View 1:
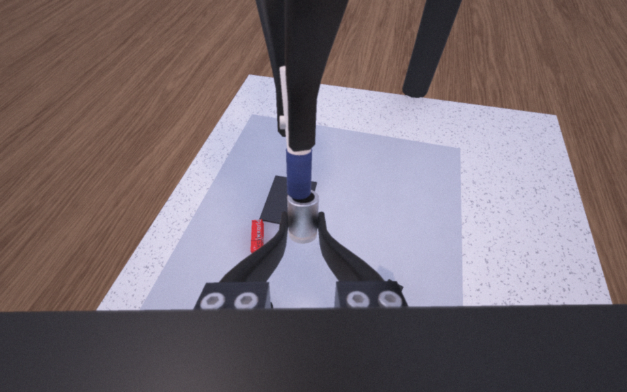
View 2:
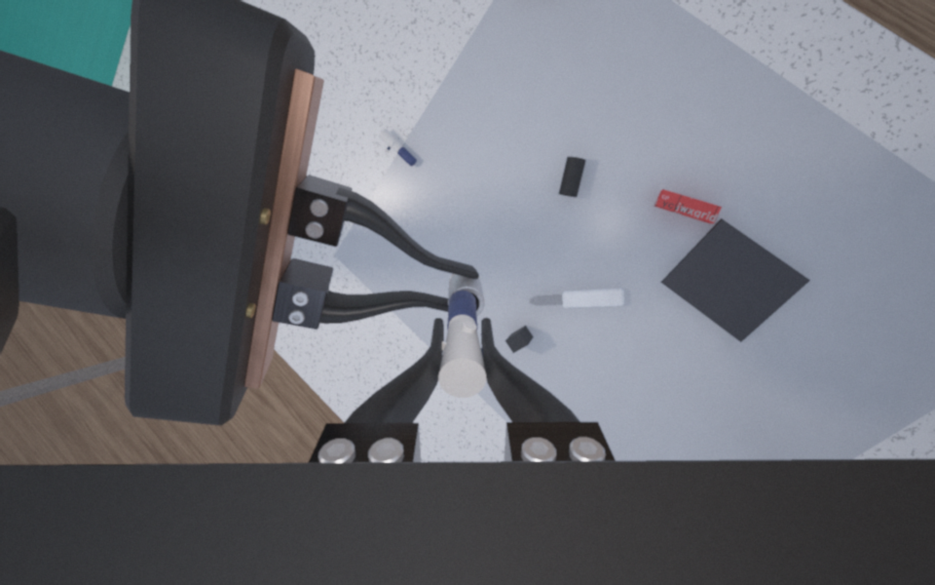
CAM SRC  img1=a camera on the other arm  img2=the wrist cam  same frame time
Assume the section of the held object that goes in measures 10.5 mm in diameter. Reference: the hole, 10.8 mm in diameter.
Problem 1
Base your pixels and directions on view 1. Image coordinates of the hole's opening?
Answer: (303, 196)
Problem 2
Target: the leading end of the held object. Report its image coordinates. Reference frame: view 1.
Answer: (299, 192)
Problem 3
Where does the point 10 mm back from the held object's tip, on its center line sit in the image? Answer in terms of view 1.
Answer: (299, 173)
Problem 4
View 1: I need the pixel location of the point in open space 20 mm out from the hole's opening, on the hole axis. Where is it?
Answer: (303, 156)
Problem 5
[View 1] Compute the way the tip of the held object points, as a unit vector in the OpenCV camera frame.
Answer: [-0.03, 0.82, 0.57]
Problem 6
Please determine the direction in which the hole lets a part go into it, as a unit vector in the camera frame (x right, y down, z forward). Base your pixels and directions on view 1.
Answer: [-0.03, 0.84, 0.55]
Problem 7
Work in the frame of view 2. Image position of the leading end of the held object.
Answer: (462, 302)
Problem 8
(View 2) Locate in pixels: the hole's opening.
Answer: (466, 303)
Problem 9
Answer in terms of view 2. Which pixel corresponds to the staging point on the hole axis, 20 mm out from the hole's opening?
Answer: (468, 327)
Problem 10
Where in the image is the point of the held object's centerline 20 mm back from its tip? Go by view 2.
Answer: (462, 326)
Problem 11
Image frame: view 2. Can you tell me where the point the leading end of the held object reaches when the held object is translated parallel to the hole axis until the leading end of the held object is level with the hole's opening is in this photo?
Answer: (462, 298)
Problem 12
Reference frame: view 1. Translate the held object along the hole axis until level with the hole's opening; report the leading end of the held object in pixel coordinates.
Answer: (299, 199)
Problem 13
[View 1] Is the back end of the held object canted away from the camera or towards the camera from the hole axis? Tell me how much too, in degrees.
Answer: 1 degree towards
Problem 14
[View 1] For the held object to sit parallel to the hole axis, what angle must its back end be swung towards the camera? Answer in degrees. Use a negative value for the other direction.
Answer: -1
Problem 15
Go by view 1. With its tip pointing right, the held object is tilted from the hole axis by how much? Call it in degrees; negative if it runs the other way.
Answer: 0
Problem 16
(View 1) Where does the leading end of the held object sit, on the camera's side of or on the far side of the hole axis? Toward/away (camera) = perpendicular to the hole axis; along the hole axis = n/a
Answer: camera's side
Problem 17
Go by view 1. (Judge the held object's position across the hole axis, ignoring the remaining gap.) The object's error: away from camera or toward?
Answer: Toward the camera.
